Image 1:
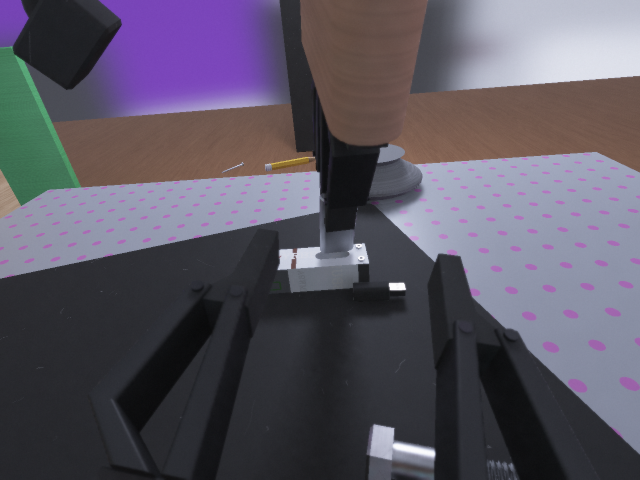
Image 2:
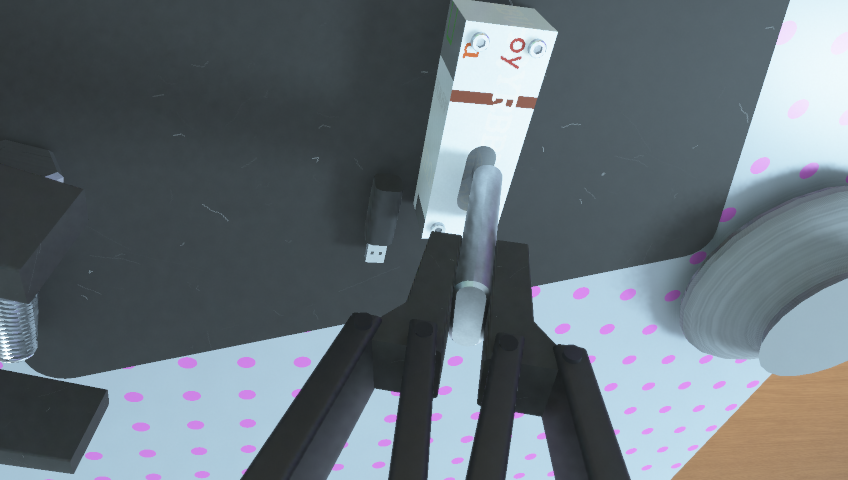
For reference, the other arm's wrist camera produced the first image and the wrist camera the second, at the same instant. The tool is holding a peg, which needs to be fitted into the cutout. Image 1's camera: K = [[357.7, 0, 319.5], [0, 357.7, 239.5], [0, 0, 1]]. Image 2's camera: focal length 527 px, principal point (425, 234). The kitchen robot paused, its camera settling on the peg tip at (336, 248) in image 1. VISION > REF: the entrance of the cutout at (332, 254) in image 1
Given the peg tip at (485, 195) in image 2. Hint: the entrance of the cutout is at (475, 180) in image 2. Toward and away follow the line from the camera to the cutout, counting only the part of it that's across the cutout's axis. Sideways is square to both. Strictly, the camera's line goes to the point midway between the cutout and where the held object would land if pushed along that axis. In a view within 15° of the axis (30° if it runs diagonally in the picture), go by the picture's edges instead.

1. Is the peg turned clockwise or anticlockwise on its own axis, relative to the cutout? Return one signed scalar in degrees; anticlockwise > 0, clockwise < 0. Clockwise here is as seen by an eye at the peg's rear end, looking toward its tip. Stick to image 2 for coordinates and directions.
7
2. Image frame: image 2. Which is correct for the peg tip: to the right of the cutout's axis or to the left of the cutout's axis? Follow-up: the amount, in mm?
Right, 1.0 mm
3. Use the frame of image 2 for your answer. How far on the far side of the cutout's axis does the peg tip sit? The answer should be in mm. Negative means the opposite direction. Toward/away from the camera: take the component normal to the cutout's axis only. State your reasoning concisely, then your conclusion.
Image 2: tip at (485, 195), cutout at (475, 180)
Image 1: tip at (336, 248), cutout at (332, 254)
Let g be the gap along the axis, d the offset away from image 2's camera, and s the offset to the right in image 2
s ≈ 1.0 mm
In image 2 it looks 6.5 mm out along the axis: 0.6 g + 0.8 d = 6.5
In image 1 it looks 3.9 mm across the axis (right is positive): 0.85 d - 0.53 s = 3.9
Solving: g = 3.9 mm, d = 5.2 mm
So: 5.2
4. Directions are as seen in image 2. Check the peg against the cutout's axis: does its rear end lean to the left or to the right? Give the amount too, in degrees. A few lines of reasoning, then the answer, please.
Tip at (485, 195)
50 mm back along its center line: (471, 294)
If it were straight, that would be at (526, 292)
The difference has a component of 50.8 px to the left
At about 3.39 px/mm, that's 50.8 / 3.39 = 15.0 mm
Its rear end leans asin(15.0 / 50) = 17° that way, so its tip points to the right
So: Left, 17°
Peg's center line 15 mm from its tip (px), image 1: (337, 236)
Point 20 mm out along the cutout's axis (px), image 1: (330, 233)
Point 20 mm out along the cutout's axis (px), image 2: (489, 212)
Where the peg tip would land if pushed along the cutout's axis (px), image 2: (482, 189)
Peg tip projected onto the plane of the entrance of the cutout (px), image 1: (336, 252)
